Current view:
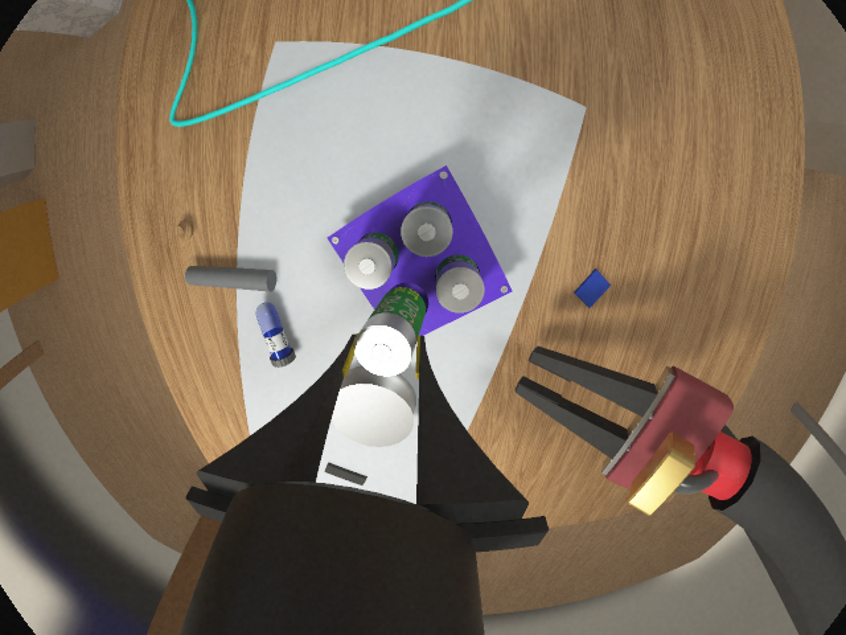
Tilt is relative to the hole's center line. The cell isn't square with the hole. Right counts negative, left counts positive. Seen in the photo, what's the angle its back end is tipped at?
5°
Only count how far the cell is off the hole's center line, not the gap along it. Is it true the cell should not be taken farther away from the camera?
No
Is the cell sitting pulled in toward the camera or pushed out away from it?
Pulled in toward the camera, 5.5 mm.
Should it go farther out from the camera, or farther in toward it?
Farther out from the camera, 5.5 mm.
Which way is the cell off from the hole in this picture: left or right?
left
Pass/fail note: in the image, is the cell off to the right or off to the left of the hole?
Off to the left
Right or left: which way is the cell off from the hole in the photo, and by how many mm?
Left, 1.8 mm
